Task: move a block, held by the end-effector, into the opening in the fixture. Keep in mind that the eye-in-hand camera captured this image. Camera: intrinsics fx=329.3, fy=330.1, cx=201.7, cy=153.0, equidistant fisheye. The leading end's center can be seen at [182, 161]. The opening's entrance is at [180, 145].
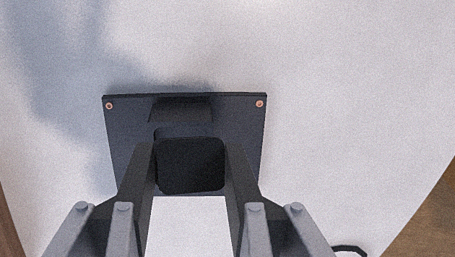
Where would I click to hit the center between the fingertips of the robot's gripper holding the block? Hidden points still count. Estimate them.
[189, 163]

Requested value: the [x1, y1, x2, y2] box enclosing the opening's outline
[152, 126, 207, 163]

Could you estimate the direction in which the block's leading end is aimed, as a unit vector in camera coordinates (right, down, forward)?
[-0.23, -0.06, 0.97]

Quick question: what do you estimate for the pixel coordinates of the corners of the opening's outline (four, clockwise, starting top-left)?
[152, 127], [207, 126], [207, 163], [156, 163]

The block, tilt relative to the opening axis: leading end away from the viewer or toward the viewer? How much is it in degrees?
30 degrees away

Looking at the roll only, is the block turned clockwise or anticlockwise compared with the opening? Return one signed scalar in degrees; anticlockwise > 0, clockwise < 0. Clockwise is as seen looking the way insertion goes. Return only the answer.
-1

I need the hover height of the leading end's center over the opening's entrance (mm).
31.6

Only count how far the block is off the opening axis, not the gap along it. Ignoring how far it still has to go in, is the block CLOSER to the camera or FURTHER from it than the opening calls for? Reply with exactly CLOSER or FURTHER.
CLOSER

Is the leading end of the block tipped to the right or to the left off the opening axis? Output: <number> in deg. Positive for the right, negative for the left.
-10

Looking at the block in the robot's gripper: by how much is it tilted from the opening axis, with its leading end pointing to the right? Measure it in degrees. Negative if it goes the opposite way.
-10

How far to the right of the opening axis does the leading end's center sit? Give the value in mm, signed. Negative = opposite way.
1.5

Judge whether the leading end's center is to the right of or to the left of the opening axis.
right

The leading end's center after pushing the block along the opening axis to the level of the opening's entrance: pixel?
[184, 132]
